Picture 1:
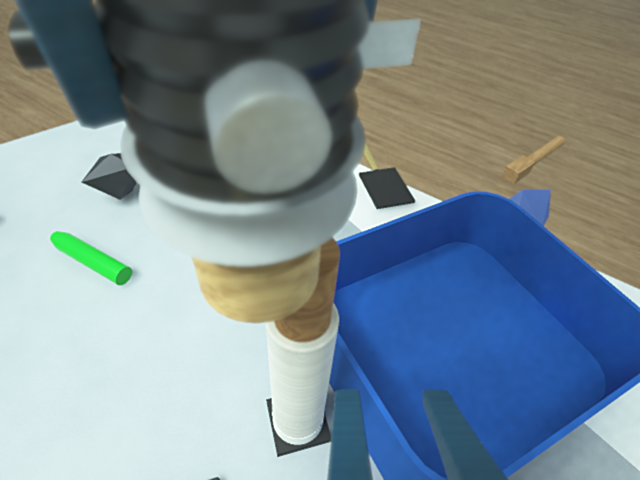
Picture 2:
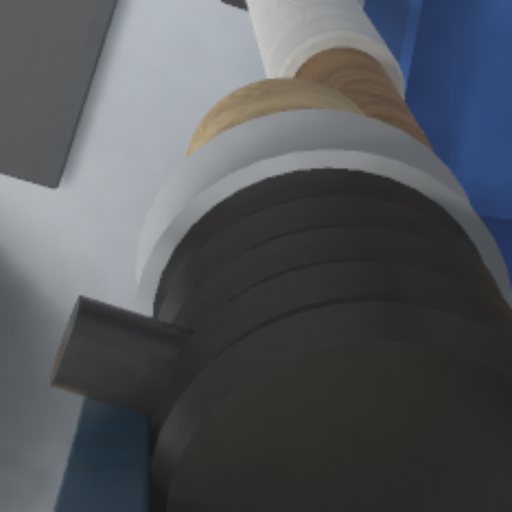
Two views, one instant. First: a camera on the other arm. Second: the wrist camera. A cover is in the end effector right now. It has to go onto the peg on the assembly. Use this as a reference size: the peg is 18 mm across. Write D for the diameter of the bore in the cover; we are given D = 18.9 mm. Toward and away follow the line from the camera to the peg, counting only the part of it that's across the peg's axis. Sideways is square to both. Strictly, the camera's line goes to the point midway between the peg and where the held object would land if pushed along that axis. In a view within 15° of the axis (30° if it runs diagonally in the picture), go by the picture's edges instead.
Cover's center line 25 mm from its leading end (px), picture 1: [252, 196]
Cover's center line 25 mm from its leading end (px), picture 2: [304, 254]
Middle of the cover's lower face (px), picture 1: [259, 272]
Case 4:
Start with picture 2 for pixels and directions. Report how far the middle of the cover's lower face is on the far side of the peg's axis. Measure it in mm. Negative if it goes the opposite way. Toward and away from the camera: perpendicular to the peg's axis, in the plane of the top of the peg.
-4.9
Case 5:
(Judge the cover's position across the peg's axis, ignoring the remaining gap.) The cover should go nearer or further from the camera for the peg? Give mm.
Further, 4.9 mm.
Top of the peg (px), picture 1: [305, 251]
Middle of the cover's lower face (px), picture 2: [283, 170]
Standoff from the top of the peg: 0.3 mm
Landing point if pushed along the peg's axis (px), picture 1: [259, 273]
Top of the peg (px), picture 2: [374, 171]
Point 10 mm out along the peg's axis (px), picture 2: [388, 202]
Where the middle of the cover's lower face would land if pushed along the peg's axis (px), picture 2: [282, 169]
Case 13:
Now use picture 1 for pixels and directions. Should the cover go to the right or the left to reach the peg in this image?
The right
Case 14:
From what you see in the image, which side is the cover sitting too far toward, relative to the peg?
The left
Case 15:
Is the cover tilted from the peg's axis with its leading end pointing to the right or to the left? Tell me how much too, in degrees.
0 degrees
